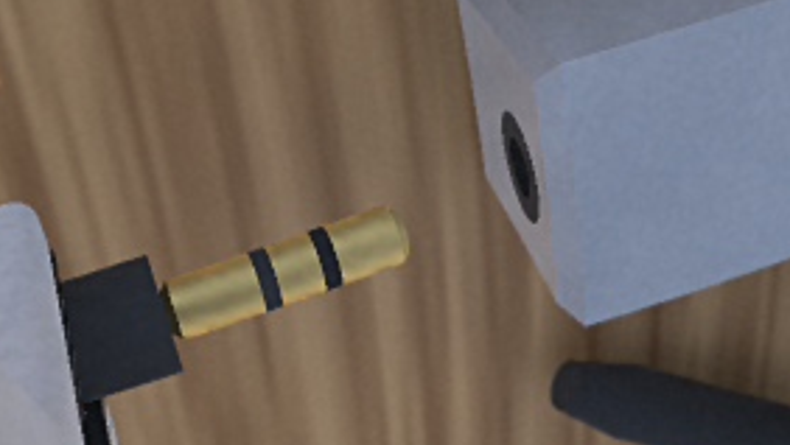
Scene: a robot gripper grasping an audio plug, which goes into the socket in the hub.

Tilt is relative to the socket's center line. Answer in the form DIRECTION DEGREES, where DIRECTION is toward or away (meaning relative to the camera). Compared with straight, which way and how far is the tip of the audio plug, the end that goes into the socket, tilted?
away 6

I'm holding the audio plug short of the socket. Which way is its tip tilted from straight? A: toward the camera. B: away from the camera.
B

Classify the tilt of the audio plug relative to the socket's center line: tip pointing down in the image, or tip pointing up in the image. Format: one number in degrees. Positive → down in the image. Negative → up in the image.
-5

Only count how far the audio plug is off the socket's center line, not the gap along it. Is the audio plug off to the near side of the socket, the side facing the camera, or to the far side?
near
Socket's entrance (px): (520, 167)
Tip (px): (401, 231)
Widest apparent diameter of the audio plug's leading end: 43 px
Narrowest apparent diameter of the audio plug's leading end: 9 px
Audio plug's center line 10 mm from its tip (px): (234, 290)
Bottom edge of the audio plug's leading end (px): (408, 251)
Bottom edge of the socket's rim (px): (528, 197)

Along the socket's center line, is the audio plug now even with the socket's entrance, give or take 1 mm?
No
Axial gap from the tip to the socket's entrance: 10.0 mm
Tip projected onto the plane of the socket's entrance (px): (566, 183)
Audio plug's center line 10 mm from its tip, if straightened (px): (229, 276)
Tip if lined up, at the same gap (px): (377, 207)
